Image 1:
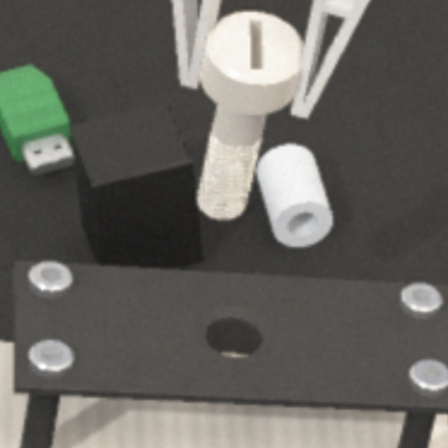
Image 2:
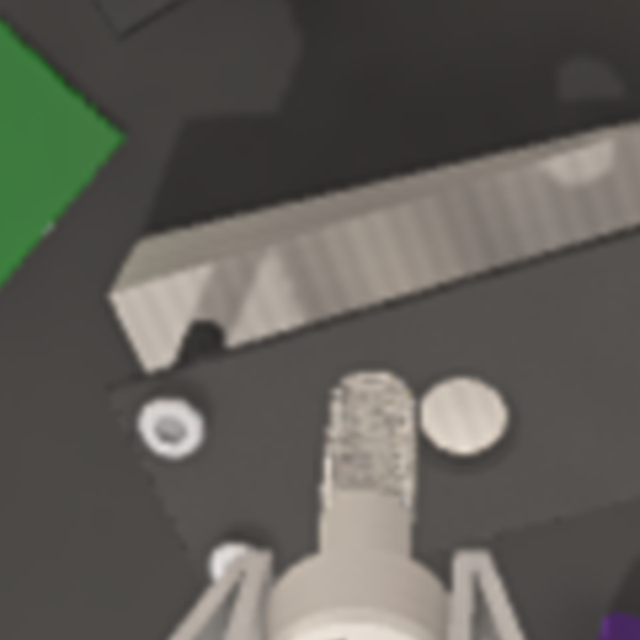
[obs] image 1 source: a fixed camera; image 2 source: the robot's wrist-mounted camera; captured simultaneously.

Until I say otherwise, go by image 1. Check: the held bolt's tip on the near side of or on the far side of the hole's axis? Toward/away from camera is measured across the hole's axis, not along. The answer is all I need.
Far side

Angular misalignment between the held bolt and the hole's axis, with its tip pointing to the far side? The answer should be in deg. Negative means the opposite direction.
9

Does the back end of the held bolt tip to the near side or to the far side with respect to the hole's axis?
Near side

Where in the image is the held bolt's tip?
x=221, y=201

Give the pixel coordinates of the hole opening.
x=234, y=333

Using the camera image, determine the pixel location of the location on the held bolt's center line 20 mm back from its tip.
x=239, y=121

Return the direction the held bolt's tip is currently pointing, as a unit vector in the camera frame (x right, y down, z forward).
[-0.28, 0.70, 0.66]

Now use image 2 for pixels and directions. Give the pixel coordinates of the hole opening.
x=462, y=422

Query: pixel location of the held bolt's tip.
x=372, y=405

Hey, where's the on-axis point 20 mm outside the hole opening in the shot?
x=455, y=516

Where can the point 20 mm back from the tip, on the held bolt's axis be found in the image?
x=365, y=538

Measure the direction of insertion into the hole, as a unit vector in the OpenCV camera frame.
[0.00, -0.56, 0.83]

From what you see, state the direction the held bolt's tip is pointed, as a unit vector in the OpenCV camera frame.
[-0.04, -0.68, 0.74]

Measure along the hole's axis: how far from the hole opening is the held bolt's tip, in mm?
17.3 mm

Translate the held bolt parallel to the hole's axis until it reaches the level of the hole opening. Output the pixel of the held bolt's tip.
x=385, y=330

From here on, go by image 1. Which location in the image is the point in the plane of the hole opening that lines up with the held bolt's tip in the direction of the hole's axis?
x=206, y=280
